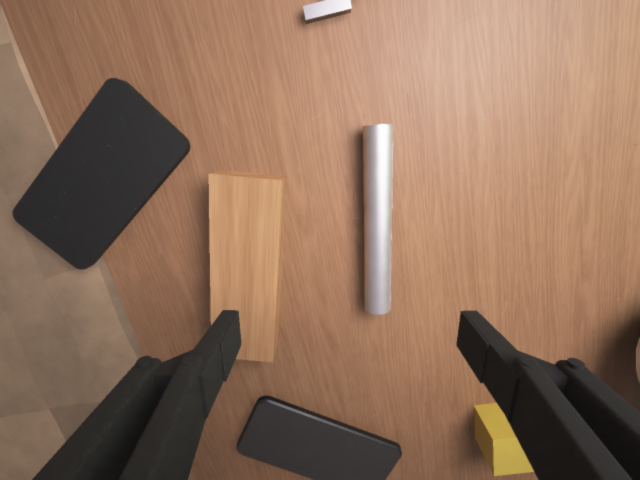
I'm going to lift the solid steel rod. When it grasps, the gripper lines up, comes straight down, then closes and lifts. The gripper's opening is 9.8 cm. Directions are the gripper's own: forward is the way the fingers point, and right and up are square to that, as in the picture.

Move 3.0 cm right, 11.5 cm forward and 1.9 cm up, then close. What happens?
It's held firmly, and lifts cleanly.

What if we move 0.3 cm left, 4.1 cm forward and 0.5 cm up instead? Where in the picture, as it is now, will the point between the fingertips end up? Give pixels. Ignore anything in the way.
(338, 281)

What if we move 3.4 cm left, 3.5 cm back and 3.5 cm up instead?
(252, 292)

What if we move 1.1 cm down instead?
(348, 349)

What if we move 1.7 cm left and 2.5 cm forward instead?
(313, 301)

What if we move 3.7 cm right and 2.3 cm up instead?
(437, 281)

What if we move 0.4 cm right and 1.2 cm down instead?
(357, 350)

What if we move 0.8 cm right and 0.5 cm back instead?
(368, 333)

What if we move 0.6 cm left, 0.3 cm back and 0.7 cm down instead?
(334, 345)
